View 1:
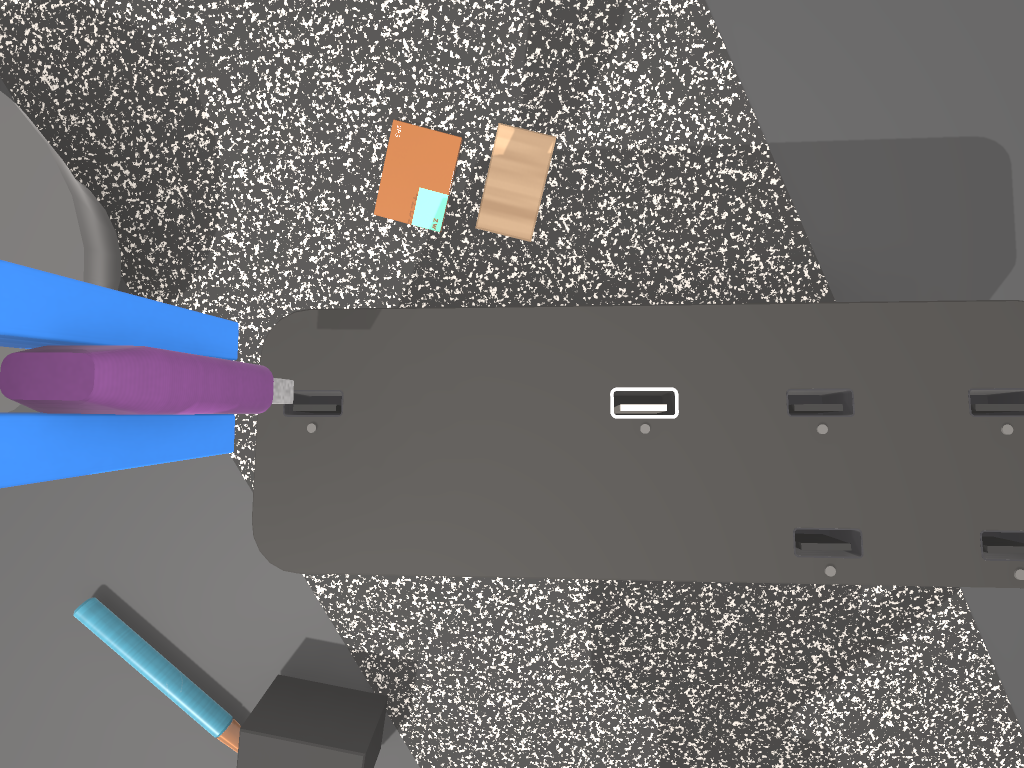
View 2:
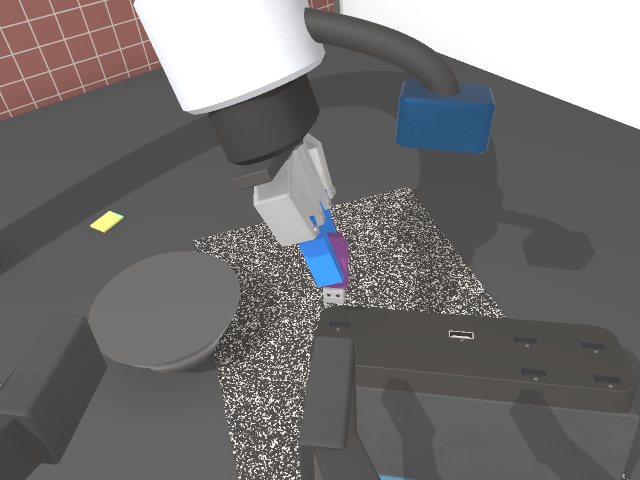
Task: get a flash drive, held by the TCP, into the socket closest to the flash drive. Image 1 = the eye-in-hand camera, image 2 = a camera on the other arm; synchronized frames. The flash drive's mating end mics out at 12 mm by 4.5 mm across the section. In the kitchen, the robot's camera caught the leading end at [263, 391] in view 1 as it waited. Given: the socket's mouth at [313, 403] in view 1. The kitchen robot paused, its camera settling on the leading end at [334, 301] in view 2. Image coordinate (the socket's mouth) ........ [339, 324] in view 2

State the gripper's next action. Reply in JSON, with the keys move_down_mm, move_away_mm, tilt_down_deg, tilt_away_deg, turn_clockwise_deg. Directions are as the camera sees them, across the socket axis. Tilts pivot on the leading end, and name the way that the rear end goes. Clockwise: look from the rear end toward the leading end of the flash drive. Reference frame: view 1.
{"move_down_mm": 0.7, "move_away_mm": -3.2, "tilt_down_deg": -3, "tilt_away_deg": 0, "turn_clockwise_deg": -1}
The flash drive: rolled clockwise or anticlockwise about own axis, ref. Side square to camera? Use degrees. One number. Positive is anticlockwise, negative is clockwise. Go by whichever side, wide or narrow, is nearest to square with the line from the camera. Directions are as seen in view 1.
+3
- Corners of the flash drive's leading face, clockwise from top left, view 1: [233, 379], [294, 380], [293, 404], [232, 403]
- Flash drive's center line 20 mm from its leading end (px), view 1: [194, 386]
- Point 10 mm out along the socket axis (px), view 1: [291, 400]
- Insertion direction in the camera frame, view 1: [0.07, 0.10, 0.99]
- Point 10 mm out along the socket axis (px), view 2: [339, 310]
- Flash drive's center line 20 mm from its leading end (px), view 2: [333, 272]
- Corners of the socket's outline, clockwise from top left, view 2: [329, 321], [350, 322], [349, 327], [328, 325]
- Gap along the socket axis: 15 mm
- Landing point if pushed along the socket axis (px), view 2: [334, 322]
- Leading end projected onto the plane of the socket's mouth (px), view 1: [299, 397]
